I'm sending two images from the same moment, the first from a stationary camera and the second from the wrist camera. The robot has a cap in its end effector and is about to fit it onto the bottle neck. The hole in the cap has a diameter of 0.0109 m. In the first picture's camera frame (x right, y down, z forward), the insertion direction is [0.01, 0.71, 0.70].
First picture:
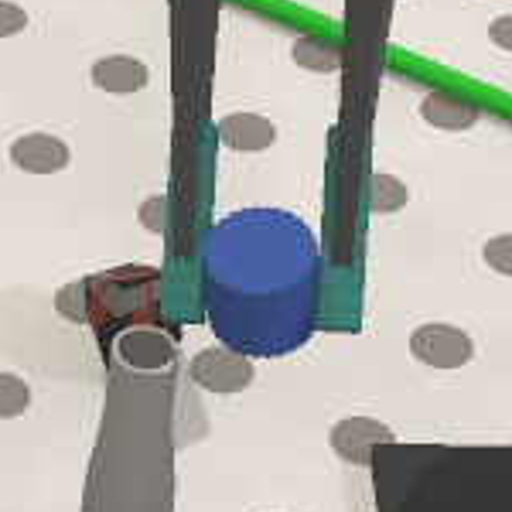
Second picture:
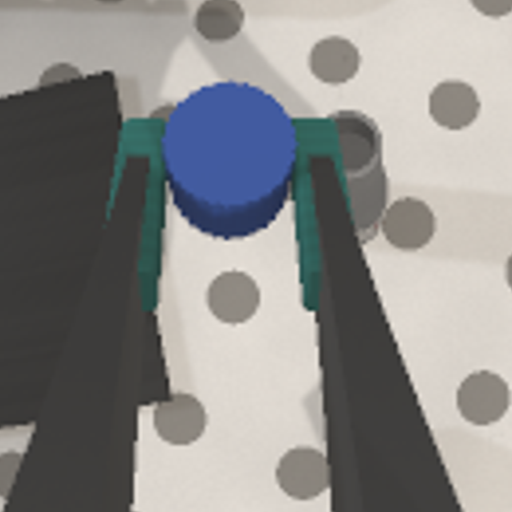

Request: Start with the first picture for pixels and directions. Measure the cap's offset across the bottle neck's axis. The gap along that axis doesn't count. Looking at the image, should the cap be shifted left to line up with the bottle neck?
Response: Yes
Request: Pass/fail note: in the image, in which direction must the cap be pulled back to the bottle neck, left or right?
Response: Left
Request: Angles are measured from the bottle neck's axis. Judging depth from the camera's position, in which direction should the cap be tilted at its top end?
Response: Away from the camera's position
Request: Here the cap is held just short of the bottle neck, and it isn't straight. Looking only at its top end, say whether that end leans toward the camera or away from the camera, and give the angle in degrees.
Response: Toward the camera, 7°
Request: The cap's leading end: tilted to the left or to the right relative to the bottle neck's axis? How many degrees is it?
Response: Right, 8 degrees
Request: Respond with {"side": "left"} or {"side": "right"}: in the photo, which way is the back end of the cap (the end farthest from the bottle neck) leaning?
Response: {"side": "left"}
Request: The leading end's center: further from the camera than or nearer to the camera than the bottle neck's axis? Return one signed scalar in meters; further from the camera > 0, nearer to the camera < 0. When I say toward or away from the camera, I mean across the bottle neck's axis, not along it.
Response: 0.005
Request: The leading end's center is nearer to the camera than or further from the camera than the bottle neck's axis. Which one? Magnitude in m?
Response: Further, 0.005 m
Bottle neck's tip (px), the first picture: [145, 348]
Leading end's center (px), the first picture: [264, 314]
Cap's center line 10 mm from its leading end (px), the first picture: [261, 270]
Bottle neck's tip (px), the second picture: [347, 143]
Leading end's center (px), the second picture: [229, 182]
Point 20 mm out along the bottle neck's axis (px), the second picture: [346, 102]
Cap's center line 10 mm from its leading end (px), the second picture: [229, 156]
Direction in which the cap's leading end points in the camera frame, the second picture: [-0.01, 0.40, 0.92]
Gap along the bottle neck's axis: 0.005 m
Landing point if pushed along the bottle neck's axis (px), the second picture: [234, 189]
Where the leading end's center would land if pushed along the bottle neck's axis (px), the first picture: [261, 337]
